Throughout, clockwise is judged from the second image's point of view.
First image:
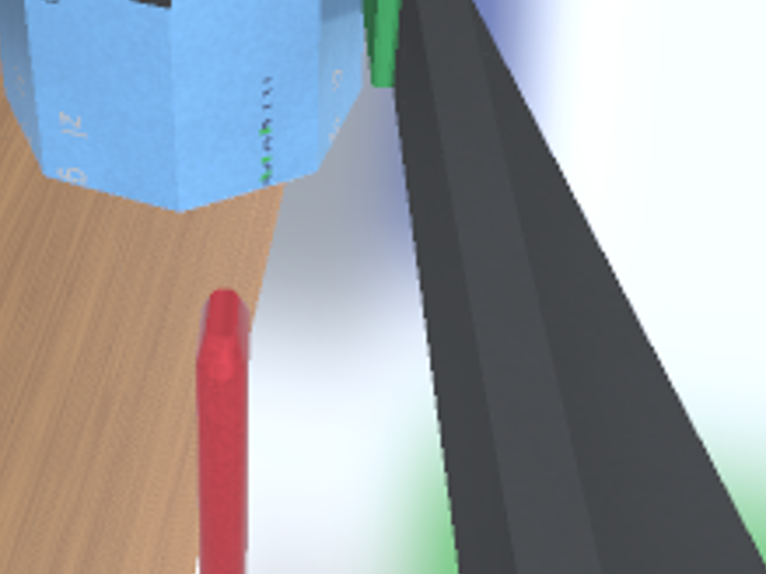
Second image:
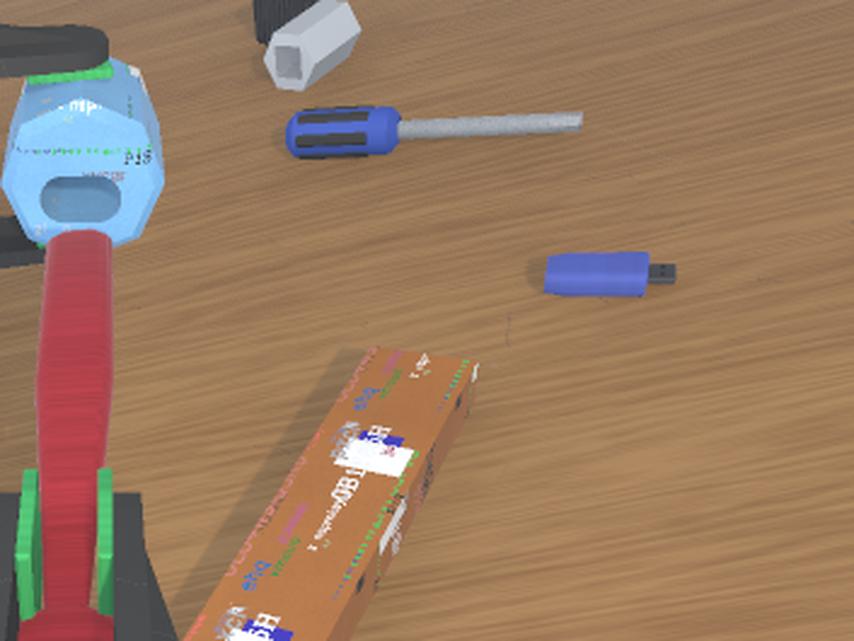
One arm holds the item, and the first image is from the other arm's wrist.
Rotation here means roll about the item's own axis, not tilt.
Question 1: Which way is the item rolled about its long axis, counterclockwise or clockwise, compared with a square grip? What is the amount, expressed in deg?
Counterclockwise, 5 degrees
